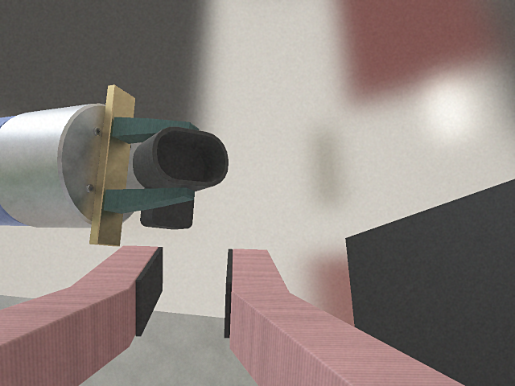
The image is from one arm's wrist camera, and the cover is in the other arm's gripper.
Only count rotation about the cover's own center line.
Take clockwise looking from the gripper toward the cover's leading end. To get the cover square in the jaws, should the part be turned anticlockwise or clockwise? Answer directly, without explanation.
anticlockwise
